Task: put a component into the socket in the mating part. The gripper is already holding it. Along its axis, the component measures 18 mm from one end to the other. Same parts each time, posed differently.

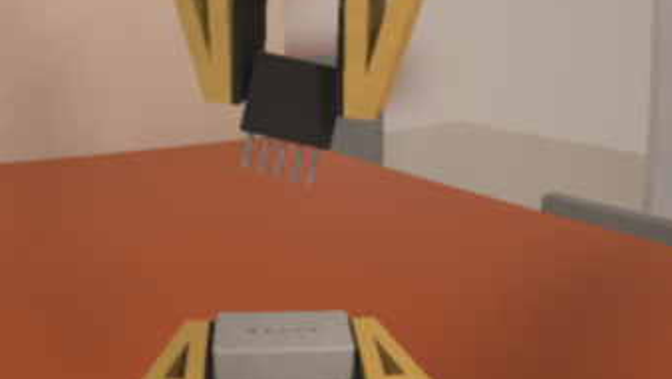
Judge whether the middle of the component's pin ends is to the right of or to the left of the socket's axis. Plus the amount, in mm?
1.1 mm left
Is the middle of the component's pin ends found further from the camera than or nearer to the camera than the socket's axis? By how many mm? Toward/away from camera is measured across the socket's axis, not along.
3.7 mm nearer
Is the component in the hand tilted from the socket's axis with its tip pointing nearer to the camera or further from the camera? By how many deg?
5 degrees nearer
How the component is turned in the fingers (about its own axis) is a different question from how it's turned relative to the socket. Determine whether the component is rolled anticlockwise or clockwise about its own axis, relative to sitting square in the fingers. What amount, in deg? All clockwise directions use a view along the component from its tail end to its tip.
14 degrees anticlockwise
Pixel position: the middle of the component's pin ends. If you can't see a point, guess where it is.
(276, 176)
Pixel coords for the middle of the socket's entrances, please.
(282, 329)
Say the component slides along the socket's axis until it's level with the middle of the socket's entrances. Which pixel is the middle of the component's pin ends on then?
(276, 340)

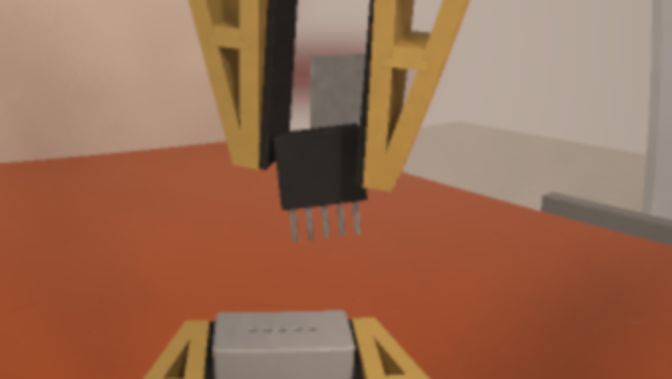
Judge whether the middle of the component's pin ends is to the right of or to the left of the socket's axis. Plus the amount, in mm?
7.0 mm right
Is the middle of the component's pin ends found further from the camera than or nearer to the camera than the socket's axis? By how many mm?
0.4 mm further
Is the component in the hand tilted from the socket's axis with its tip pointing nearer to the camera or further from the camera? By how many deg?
4 degrees nearer
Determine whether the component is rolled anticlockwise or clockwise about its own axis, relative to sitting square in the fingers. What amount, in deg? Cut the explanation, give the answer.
22 degrees anticlockwise
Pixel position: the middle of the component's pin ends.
(327, 237)
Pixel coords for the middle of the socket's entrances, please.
(282, 329)
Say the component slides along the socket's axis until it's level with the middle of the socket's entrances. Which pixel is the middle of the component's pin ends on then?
(324, 328)

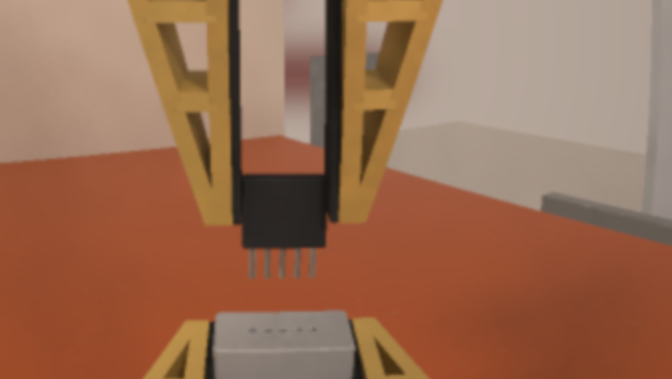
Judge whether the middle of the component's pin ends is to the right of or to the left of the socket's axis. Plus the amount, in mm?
0.2 mm left
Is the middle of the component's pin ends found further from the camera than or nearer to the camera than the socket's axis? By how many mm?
2.1 mm further
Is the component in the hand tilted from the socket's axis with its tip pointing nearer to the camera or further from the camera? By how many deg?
2 degrees nearer
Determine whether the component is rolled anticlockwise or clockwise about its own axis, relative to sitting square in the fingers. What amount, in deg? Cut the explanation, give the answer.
3 degrees anticlockwise
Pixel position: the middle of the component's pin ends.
(282, 277)
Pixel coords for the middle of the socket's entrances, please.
(282, 329)
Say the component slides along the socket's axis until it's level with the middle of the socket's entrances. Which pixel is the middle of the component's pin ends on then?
(281, 323)

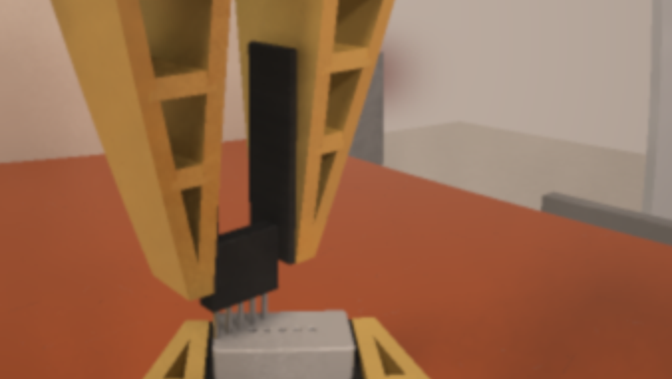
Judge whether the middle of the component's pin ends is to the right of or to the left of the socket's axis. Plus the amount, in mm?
7.0 mm left
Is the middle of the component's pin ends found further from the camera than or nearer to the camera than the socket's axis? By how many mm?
0.2 mm nearer
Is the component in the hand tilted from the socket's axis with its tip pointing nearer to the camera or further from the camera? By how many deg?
0 degrees
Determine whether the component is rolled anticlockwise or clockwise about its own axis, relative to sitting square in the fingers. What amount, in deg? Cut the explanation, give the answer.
0 degrees
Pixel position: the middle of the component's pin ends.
(241, 327)
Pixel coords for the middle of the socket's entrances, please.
(282, 329)
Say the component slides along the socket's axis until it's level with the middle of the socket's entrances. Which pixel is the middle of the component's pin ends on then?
(241, 330)

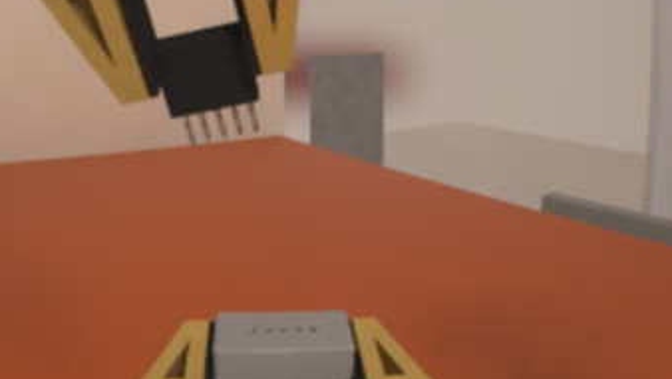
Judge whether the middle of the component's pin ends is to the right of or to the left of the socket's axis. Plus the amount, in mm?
9.2 mm left
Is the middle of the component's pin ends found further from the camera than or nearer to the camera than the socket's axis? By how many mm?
0.5 mm further
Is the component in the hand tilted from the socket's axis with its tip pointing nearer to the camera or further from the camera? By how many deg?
17 degrees further
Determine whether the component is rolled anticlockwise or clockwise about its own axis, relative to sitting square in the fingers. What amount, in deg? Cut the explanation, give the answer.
0 degrees
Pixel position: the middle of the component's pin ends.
(225, 137)
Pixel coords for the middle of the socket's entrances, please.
(282, 329)
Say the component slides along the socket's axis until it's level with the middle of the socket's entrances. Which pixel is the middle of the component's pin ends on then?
(228, 328)
